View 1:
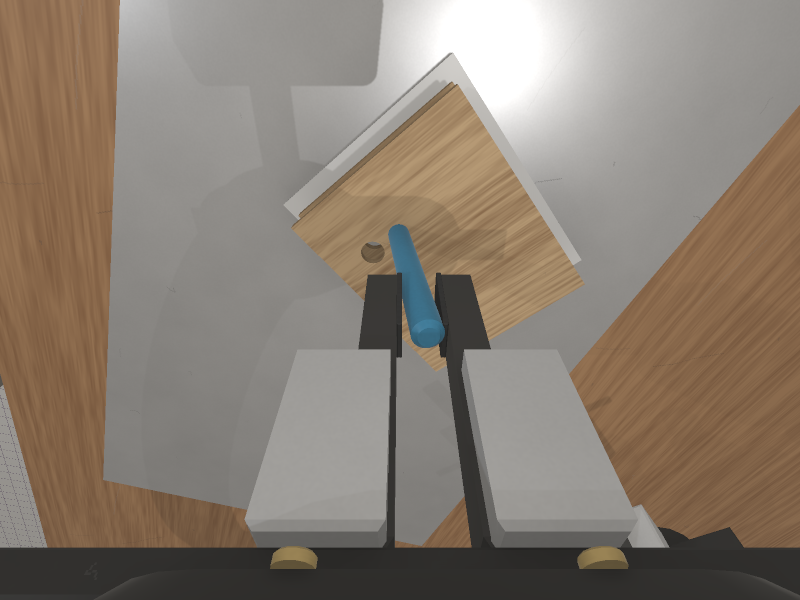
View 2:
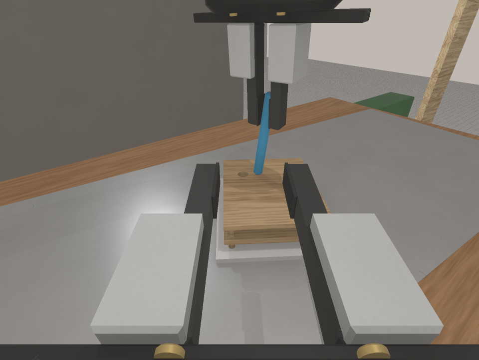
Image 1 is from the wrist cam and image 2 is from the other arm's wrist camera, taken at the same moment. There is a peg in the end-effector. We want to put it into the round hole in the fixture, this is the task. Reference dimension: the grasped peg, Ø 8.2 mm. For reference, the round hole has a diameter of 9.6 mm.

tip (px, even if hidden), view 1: (398, 233)
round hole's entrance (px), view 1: (372, 252)
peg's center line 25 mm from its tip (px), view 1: (405, 258)
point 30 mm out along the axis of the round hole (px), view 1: (368, 290)
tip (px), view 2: (257, 173)
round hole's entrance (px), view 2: (243, 174)
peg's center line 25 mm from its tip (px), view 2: (261, 148)
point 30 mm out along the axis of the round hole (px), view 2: (243, 143)
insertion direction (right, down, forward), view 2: [0.00, 0.84, 0.54]
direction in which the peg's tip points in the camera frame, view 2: [-0.10, 0.83, 0.55]
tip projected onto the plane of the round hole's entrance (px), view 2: (257, 173)
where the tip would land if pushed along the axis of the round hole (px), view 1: (398, 232)
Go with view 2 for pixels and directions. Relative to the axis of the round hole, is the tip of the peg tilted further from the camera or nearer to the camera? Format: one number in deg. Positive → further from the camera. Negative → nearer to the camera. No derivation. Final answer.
0
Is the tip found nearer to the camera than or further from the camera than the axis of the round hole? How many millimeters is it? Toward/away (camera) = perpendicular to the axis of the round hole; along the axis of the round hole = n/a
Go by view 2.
1.5 mm further
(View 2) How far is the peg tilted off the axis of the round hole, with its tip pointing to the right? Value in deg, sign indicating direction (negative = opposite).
-6
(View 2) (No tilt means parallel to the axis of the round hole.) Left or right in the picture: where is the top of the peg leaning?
Right
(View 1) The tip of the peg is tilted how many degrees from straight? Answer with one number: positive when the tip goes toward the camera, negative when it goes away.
-3°
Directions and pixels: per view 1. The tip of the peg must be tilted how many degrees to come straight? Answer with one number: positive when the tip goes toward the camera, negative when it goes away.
+3°
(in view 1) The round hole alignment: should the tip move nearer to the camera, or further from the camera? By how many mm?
9.2 mm further
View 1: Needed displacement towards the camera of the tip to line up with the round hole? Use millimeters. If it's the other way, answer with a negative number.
-9.2
